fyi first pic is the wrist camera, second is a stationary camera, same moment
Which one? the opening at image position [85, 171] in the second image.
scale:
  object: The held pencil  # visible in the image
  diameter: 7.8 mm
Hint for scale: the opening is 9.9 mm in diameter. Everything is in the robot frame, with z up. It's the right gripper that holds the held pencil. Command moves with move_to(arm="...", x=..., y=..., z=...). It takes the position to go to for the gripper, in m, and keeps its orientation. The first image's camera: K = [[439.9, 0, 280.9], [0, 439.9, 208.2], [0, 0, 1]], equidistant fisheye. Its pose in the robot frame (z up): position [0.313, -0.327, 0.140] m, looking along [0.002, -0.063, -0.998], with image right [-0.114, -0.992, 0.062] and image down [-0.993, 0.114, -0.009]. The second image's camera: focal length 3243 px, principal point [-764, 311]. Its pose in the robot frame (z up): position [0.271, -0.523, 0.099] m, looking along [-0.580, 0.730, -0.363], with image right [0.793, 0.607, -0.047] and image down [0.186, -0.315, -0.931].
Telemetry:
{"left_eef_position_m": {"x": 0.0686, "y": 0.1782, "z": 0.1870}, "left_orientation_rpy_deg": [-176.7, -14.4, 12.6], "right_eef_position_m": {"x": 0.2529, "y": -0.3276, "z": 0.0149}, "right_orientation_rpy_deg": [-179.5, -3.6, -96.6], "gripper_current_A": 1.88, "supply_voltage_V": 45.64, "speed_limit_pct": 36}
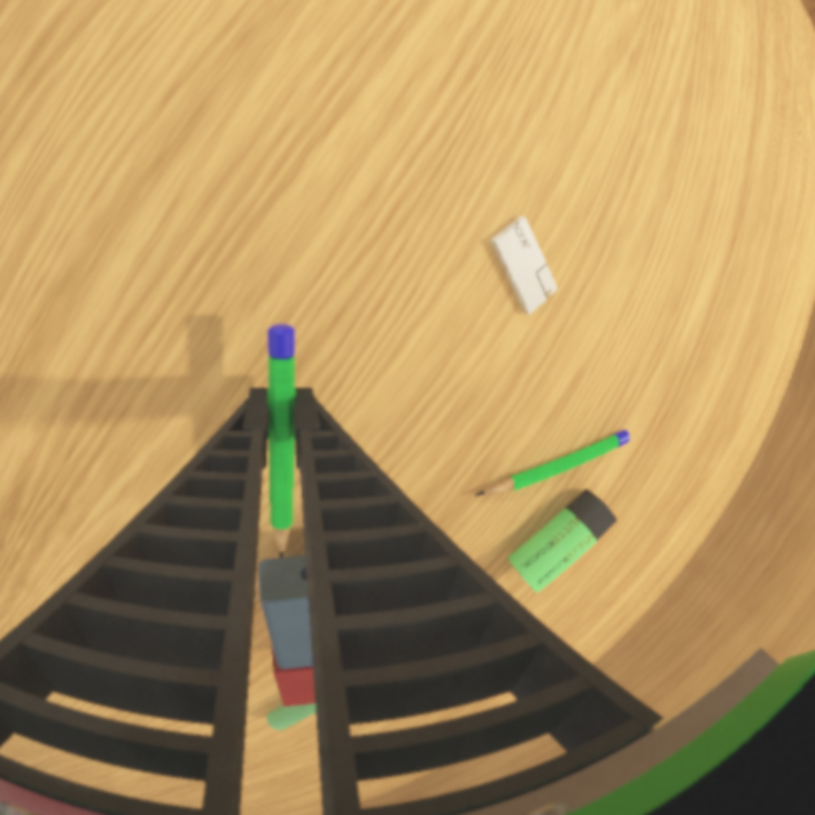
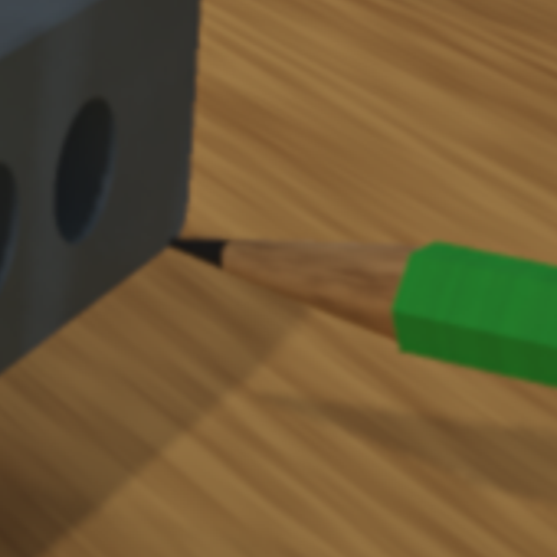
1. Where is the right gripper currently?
{"x": 0.2529, "y": -0.3276, "z": 0.0149}
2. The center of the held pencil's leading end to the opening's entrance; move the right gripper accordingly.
move_to(arm="right", x=0.2509, y=-0.3382, z=0.0229)
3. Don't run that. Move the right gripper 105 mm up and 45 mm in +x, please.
move_to(arm="right", x=0.2979, y=-0.3276, z=0.1199)
